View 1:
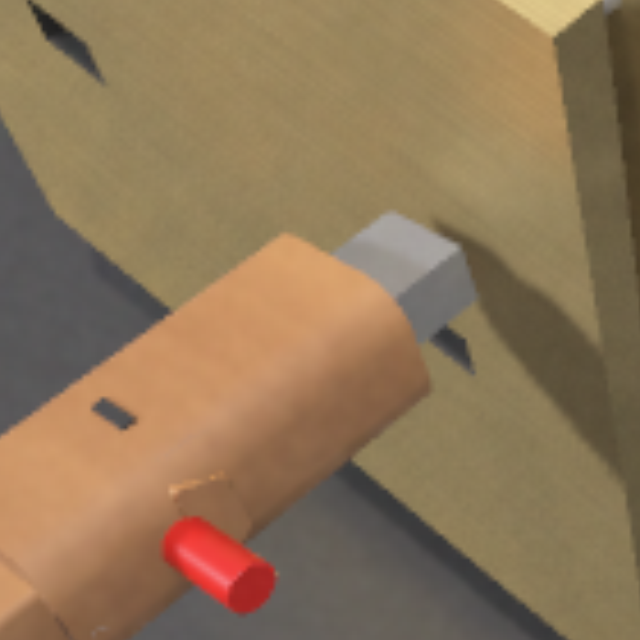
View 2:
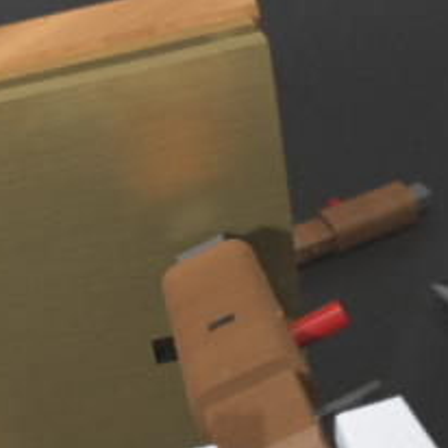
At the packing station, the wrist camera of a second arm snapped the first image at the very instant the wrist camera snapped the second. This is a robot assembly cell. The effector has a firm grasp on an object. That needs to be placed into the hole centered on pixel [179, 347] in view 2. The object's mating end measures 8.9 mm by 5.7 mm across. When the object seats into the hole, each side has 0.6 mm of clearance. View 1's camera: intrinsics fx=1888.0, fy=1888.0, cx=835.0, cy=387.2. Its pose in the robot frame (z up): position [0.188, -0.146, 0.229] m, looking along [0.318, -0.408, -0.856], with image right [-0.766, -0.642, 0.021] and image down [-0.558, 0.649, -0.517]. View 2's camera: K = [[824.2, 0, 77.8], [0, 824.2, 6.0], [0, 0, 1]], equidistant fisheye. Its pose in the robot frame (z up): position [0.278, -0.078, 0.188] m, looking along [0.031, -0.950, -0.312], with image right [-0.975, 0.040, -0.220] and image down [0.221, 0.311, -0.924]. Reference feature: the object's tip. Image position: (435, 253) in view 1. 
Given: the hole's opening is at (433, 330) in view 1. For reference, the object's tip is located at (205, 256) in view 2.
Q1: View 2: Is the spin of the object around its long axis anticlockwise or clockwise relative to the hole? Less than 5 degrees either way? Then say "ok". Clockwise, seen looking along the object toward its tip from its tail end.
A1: anticlockwise
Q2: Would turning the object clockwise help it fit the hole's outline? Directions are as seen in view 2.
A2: Yes.
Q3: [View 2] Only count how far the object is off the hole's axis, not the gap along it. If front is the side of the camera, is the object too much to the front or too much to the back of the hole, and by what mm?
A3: Too much to the front, 22.3 mm.
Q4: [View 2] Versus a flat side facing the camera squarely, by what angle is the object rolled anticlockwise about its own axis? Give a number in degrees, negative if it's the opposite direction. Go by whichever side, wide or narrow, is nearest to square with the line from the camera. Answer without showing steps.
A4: +8
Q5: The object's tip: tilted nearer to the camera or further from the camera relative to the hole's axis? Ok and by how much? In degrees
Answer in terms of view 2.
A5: further, 6 degrees
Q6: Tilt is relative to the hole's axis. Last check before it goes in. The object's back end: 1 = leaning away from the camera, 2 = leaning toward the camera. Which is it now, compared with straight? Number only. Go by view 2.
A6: 2
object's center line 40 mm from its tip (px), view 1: (34, 561)
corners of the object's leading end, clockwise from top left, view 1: (393, 211), (461, 246), (477, 295), (410, 260)
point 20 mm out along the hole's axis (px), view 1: (274, 469)
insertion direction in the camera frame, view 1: [0.64, -0.65, 0.41]
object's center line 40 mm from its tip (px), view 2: (252, 395)
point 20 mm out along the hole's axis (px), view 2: (195, 420)
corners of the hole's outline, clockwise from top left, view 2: (150, 340), (202, 329), (207, 354), (156, 365)
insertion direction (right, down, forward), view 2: [-0.04, -0.31, 0.95]
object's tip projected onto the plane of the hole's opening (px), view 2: (202, 249)
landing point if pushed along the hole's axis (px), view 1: (456, 235)
